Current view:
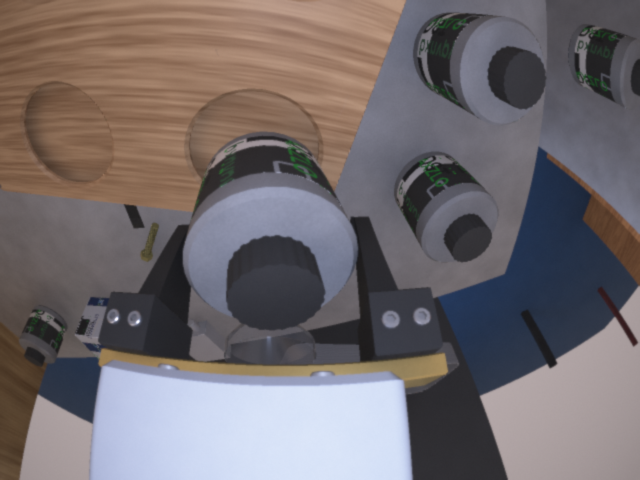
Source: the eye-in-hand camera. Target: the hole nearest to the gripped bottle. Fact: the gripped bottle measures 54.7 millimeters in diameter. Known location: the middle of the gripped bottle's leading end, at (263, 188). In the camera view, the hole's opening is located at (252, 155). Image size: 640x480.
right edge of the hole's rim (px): (317, 163)
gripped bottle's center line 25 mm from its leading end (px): (266, 218)
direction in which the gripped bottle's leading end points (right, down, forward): [-0.19, -0.58, 0.79]
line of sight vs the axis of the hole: 32.4 degrees
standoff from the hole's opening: 14.1 mm
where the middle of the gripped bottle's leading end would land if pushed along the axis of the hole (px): (264, 170)
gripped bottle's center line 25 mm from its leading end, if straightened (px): (260, 228)
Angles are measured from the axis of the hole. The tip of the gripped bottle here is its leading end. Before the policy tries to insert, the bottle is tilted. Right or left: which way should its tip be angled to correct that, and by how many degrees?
Right, 4.1 degrees
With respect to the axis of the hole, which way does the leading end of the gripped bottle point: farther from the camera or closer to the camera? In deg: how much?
12.0 degrees farther
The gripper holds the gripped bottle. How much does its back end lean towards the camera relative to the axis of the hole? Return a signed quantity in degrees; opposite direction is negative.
12.0
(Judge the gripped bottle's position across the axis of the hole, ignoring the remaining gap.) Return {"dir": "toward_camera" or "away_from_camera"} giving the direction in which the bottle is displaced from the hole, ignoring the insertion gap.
{"dir": "away_from_camera"}
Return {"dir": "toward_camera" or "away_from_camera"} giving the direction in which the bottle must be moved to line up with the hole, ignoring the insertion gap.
{"dir": "toward_camera"}
